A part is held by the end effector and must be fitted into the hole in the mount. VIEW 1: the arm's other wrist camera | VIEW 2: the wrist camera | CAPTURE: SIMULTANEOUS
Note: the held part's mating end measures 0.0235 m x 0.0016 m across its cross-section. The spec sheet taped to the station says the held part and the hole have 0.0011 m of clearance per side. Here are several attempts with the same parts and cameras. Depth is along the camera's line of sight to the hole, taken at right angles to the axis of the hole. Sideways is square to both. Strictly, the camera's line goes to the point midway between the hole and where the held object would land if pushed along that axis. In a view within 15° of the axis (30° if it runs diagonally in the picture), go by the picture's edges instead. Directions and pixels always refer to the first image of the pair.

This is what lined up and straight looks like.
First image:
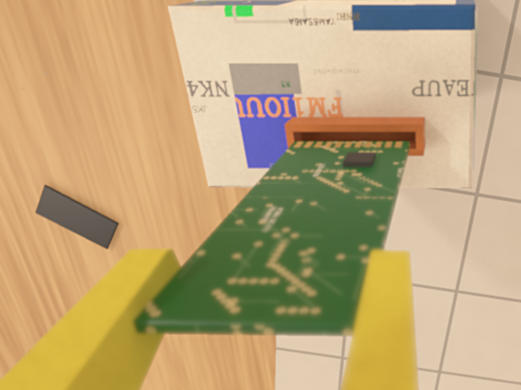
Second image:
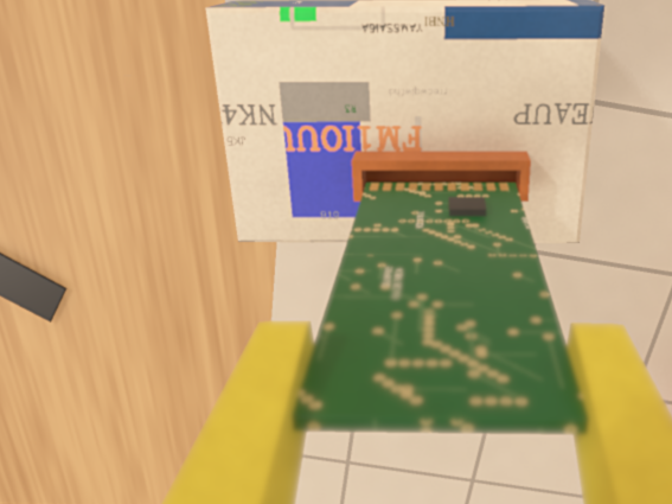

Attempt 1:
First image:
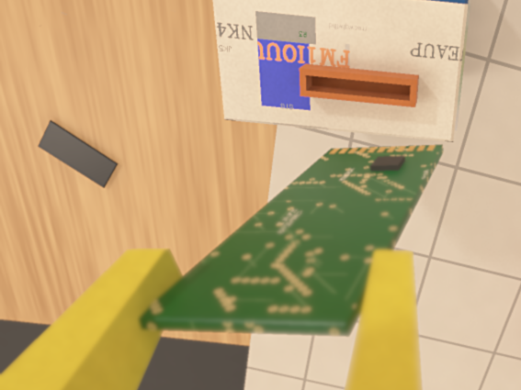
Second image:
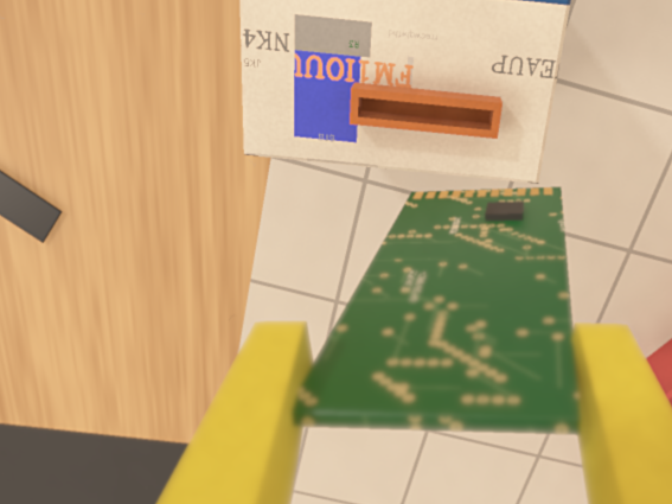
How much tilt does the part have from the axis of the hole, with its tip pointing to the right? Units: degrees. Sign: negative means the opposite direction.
7
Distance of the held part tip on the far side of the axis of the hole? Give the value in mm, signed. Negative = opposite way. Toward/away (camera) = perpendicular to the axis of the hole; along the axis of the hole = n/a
0.2
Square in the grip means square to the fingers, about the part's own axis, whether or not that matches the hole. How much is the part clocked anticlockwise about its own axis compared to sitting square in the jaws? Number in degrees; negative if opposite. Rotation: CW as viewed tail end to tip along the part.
4
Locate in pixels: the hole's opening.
(358, 88)
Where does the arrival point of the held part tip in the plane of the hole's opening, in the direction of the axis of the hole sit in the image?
(400, 114)
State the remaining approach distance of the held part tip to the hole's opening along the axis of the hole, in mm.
28.2 mm

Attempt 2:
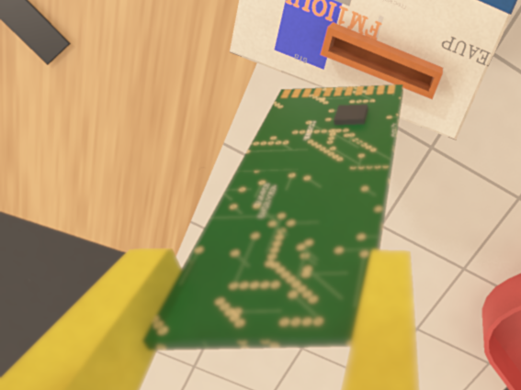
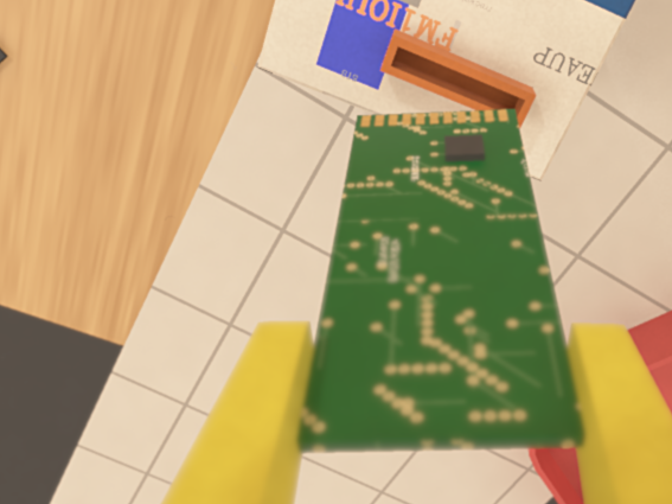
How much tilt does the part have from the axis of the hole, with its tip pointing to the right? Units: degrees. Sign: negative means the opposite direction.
-5
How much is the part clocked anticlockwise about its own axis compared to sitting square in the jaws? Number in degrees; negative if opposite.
2
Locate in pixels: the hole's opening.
(381, 64)
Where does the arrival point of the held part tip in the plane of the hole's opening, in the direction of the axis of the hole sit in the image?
(363, 55)
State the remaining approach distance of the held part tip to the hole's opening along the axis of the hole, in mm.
28.2 mm

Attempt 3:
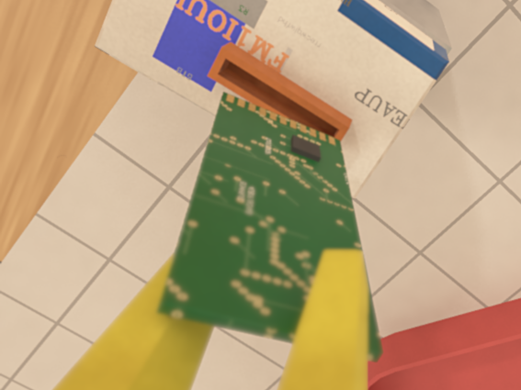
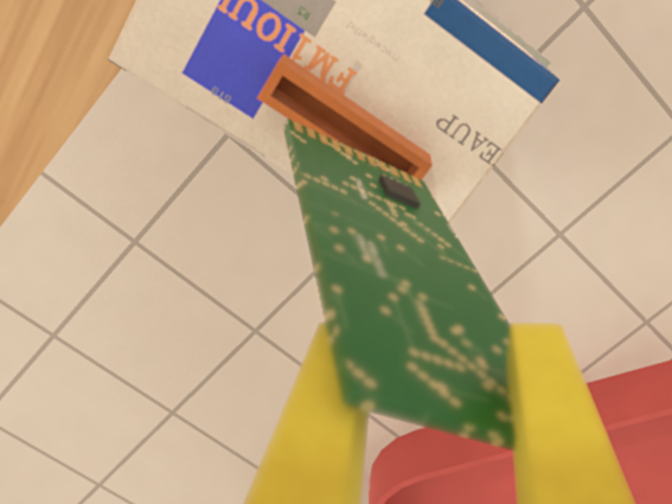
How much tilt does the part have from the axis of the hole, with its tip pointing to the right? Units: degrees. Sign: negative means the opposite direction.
-11
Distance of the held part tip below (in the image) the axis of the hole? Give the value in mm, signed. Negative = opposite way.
1.8
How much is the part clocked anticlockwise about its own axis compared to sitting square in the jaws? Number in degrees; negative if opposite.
-31
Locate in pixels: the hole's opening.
(280, 102)
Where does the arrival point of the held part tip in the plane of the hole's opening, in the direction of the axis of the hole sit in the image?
(289, 111)
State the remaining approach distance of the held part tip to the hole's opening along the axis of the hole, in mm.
6.4 mm

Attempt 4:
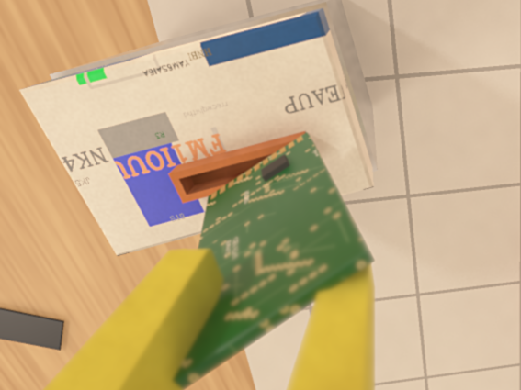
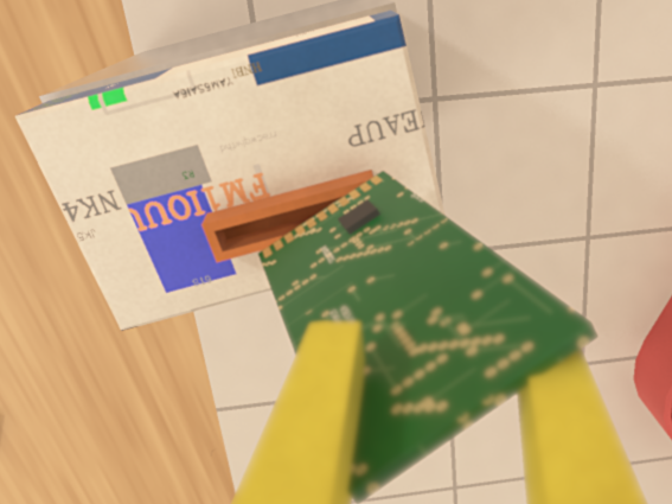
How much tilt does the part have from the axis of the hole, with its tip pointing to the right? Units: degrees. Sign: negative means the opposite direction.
-8
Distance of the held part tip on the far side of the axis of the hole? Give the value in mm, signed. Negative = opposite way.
-4.5
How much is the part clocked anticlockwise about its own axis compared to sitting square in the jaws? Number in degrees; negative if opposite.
29
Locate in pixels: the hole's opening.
(241, 171)
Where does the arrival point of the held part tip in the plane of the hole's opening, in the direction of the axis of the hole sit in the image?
(263, 160)
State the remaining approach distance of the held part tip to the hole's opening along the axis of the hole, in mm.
4.2 mm
